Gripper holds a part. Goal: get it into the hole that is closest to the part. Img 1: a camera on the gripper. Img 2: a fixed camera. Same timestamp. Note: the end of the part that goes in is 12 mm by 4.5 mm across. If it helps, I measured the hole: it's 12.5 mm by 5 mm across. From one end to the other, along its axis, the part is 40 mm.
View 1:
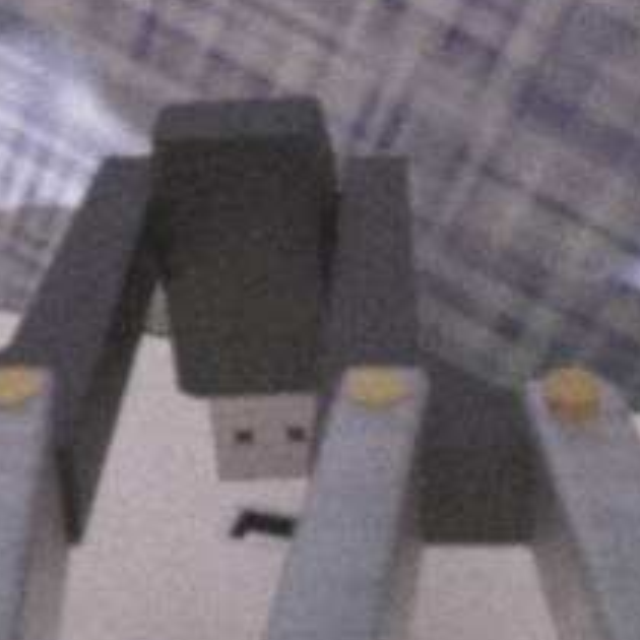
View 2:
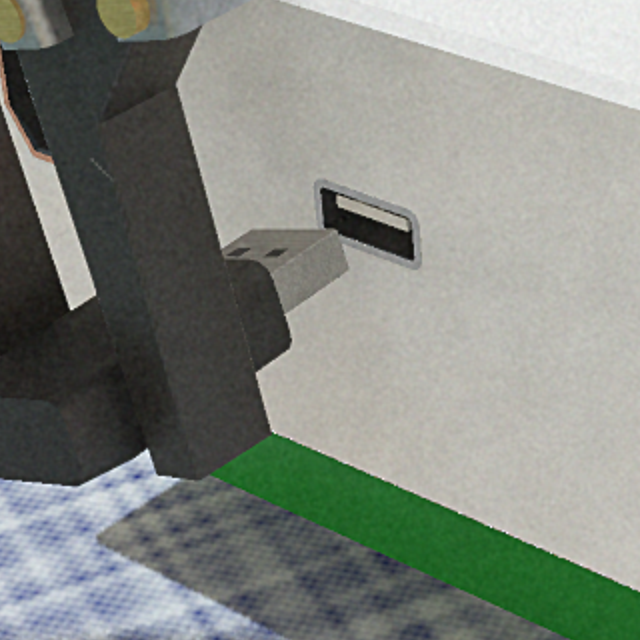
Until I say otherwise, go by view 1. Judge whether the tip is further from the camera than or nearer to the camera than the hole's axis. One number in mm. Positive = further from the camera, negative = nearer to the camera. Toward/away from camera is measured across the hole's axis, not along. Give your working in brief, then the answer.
View 1: tip at (278,468), hole at (289,532)
View 2: tip at (301,248), hole at (367,223)
Let g be the gap along the axis, d the offset away from view 1's camera, and s the offset to the right in view 1
s ≈ -0.8 mm
In view 1 it looks 6.6 mm out along the axis: 0.77 g + 0.63 d = 6.6
In view 2 it looks -1.2 mm across the axis (down is positive): 0.97 d - 0.26 s = -1.2
Solving: g = 9.8 mm, d = -1.5 mm
Answer: -1.5
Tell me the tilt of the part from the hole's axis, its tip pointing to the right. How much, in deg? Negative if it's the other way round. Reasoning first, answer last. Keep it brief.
Tip at (278,468)
30 mm back along its center line: (248,213)
If it were straight, that would be at (263,217)
The difference has a component of 15.4 px to the left
At about 10.4 px/mm, that's 15.4 / 10.4 = 1.5 mm
Its tail end leans asin(1.5 / 30) = 3° that way, so its tip points to the right
Answer: 3
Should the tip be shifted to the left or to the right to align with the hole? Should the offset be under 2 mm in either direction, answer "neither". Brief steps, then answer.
Tip at (278,468), hole at (289,532)
Gap along the axis ≈ 9.8 mm
Pushed straight in, it lands at (282,542)
Its miss has a component of 7.7 px to the left
Scale that way ≈ 9.37 px/mm
Offset = 7.7 / 9.37 = 0.8 mm
Answer: neither
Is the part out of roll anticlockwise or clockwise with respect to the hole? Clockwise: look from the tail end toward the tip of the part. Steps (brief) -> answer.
Across its tip, its midline runs from (220,470) to (335,465)
Matched to the hole, that would run from (224,461) to (332,475)
So it's rolled about 15° anticlockwise
Answer: anticlockwise
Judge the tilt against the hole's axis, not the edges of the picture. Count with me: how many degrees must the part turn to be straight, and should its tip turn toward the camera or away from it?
2 degrees, away from the camera.
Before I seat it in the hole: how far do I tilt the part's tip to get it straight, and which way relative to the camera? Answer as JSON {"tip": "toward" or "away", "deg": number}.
{"tip": "away", "deg": 2}
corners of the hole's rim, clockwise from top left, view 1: (243,508), (352,528), (337,557), (226,537)
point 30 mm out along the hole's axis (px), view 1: (276,295)
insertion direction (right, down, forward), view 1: [0.00, 0.89, 0.46]
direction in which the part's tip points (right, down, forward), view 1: [0.05, 0.90, 0.43]
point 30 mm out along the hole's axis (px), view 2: (156,349)
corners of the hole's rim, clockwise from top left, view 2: (320,185), (412,218), (415,262), (324,229)
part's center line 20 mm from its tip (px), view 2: (166,339)
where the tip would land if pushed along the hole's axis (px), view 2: (367,209)
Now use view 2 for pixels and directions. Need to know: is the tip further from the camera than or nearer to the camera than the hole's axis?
nearer
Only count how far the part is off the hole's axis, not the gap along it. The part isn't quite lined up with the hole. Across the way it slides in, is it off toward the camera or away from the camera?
toward
